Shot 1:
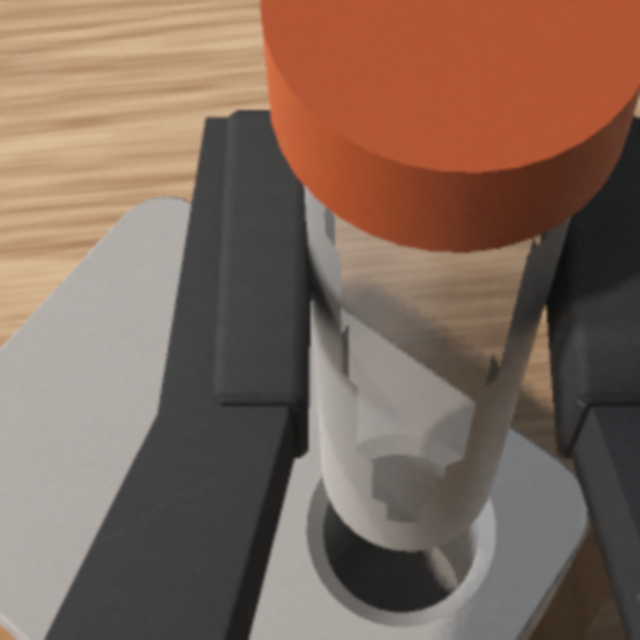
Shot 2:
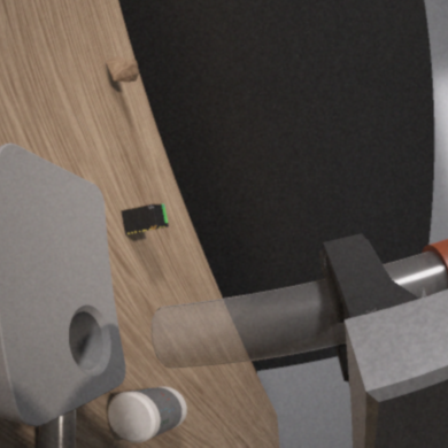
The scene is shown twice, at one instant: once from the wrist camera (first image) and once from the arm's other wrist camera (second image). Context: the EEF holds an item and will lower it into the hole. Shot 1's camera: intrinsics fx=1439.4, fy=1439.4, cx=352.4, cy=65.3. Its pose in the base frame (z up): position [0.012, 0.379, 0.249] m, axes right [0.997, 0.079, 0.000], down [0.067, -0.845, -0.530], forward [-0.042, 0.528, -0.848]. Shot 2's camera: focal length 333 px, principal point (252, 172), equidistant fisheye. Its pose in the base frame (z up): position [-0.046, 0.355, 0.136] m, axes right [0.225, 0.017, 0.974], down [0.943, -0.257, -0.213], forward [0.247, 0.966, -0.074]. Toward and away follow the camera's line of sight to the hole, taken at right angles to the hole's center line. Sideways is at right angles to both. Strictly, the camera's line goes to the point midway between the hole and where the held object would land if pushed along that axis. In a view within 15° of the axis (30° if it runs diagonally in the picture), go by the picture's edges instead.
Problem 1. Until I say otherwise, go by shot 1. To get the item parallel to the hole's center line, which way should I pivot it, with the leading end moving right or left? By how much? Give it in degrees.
0°
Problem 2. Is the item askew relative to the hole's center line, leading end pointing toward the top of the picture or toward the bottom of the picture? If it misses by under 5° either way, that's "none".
none
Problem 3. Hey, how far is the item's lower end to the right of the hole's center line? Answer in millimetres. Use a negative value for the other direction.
0.0
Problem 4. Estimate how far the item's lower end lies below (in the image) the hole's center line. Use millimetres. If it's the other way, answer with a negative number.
0.0
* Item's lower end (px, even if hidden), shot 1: (407, 465)
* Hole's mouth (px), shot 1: (401, 527)
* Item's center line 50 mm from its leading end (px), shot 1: (428, 276)
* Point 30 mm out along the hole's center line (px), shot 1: (409, 453)
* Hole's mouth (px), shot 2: (91, 340)
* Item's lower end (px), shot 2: (163, 337)
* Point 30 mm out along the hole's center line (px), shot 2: (176, 336)
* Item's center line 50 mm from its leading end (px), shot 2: (340, 310)
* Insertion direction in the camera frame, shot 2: [-0.97, 0.21, 0.07]
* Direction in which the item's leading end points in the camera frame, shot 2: [-0.97, 0.21, 0.07]
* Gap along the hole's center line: 25.9 mm
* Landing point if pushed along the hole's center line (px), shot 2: (91, 340)
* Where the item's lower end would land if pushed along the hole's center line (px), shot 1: (400, 527)
